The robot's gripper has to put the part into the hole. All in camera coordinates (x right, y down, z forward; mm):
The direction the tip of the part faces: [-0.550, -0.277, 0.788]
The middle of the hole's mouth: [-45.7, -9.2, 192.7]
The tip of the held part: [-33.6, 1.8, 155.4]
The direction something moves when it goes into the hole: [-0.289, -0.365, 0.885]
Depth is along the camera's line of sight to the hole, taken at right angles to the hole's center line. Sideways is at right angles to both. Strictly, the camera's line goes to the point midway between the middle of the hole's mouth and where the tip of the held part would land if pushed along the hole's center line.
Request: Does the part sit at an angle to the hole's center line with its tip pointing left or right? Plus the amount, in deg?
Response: Left, 17 degrees
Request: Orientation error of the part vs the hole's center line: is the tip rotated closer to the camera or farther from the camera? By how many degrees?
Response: 0 degrees
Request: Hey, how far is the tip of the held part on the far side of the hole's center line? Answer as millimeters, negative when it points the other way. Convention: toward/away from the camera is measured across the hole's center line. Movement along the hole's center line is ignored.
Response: -4
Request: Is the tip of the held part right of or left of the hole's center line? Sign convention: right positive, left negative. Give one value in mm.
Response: 1
